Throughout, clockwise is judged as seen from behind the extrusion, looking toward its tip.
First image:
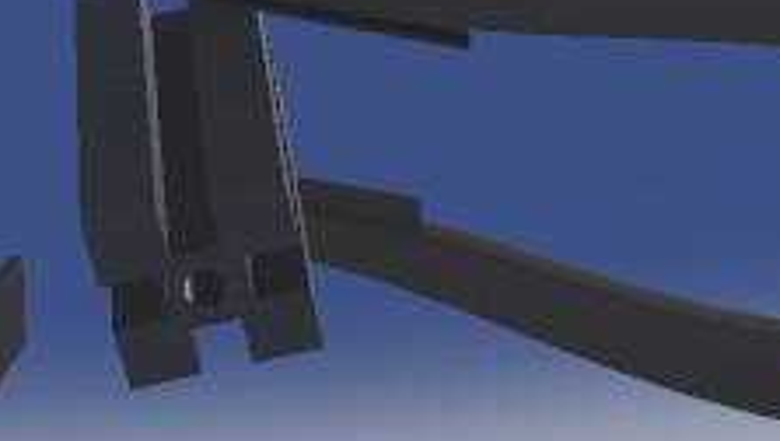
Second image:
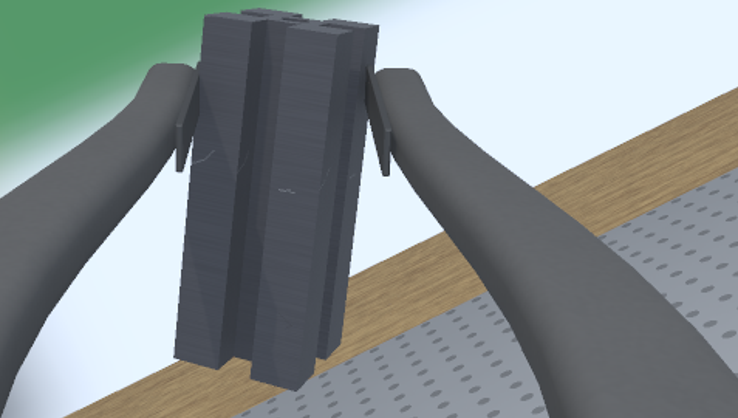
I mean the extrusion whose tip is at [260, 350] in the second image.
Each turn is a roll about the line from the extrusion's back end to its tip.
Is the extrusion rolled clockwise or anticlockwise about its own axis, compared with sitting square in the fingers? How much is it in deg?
22 degrees clockwise
